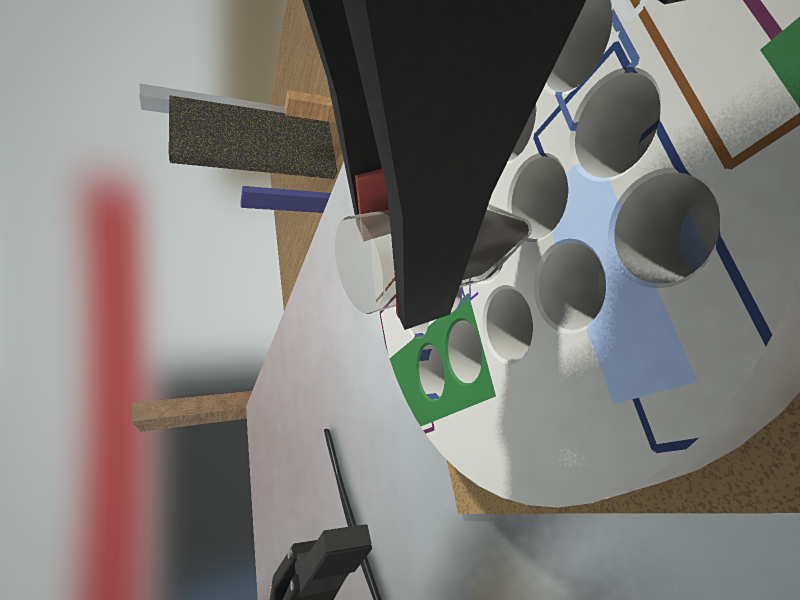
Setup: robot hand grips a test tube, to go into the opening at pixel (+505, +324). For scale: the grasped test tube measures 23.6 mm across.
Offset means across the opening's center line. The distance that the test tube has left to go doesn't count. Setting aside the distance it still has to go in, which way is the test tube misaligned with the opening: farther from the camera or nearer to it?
Nearer
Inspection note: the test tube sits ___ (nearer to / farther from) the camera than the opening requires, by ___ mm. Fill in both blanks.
Nearer to, 10.7 mm
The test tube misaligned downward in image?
No
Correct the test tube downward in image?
Yes
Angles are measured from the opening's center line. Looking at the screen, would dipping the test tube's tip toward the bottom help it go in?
Yes
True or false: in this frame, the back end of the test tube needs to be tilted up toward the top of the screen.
True
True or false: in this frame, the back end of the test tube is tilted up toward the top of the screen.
False
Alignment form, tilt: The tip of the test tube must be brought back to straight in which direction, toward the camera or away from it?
The tip must be brought back 7° toward the camera.
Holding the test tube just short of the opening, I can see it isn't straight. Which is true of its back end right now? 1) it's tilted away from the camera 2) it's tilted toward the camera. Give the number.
2
